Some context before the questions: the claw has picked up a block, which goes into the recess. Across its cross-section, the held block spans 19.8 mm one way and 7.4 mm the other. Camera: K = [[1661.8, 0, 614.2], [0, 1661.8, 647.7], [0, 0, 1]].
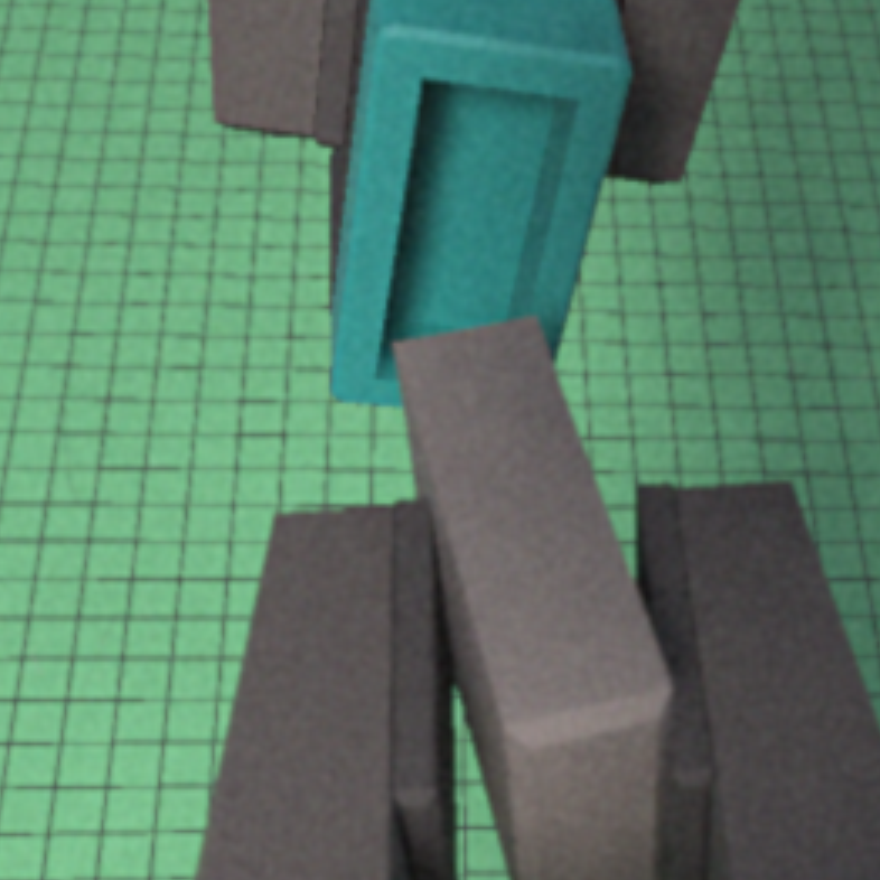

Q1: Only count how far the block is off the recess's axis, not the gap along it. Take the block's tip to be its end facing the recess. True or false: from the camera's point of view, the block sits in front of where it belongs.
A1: False
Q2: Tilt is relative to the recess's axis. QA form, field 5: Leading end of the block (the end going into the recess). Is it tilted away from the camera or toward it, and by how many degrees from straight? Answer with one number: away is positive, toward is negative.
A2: -3°
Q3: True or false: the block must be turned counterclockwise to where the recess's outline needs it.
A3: False
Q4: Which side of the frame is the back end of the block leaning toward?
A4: Right
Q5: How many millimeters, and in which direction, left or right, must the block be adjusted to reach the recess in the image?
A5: 0.8 mm, right
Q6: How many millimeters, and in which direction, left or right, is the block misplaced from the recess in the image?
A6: 0.8 mm, left
